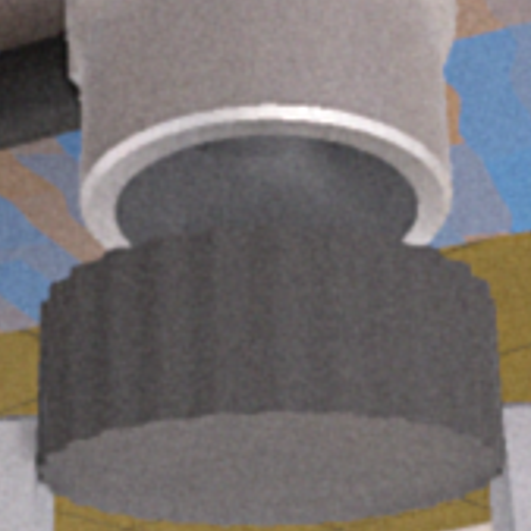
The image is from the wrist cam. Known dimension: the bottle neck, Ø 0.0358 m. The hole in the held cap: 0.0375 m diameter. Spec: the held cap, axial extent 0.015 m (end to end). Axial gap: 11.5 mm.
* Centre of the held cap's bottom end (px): [268, 321]
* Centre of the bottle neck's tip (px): [267, 218]
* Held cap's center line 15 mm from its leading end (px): [271, 477]
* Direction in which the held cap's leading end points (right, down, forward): [-0.02, -0.97, 0.24]
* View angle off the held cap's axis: 69 degrees
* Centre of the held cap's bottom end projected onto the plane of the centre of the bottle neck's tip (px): [265, 210]
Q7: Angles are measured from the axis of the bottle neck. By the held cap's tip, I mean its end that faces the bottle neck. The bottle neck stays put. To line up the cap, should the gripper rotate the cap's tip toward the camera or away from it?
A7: Rotate the tip 3° away from the camera.
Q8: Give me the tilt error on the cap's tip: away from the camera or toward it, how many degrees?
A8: Toward the camera, 3°
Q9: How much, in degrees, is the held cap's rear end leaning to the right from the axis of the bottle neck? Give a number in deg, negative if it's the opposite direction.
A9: 0
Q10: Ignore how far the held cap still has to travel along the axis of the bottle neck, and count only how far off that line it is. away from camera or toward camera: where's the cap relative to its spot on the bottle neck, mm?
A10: toward camera, 1.5 mm
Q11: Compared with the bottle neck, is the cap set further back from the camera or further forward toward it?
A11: Further forward
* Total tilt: 3 degrees
